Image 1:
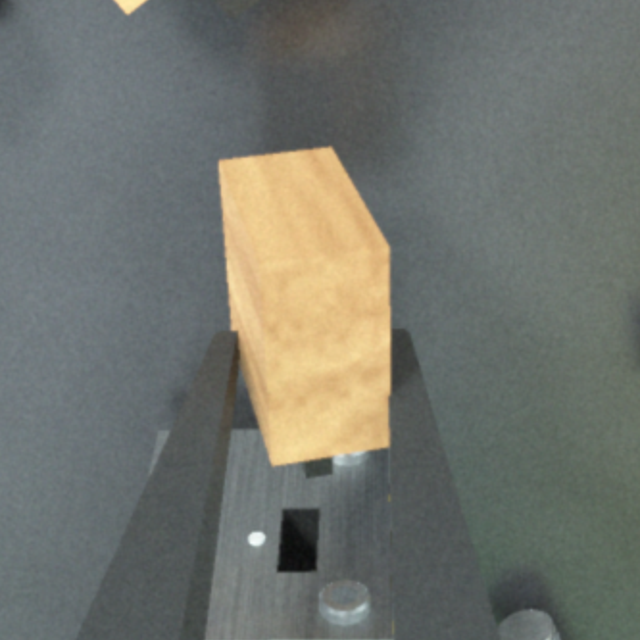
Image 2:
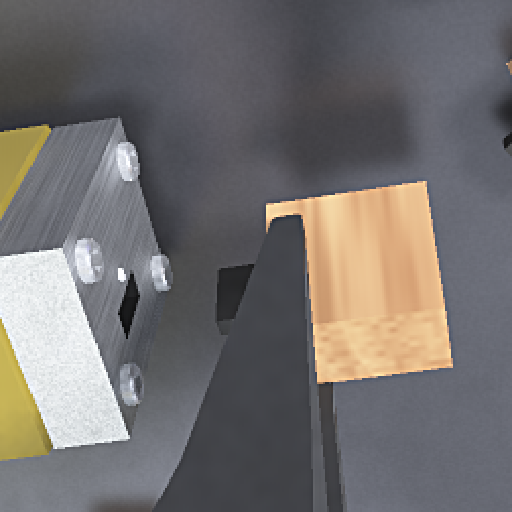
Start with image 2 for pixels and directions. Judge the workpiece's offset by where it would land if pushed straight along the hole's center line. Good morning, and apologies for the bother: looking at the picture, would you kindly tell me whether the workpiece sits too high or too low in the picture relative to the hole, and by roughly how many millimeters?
Too low, by 1.6 mm
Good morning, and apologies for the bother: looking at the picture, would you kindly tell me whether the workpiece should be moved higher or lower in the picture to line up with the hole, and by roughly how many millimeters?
Higher, by 1.6 mm
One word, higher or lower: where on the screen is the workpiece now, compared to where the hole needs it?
lower
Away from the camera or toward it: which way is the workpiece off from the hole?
away
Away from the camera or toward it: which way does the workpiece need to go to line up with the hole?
toward
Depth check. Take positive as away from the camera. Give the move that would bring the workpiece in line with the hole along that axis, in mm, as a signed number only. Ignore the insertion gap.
-1.0
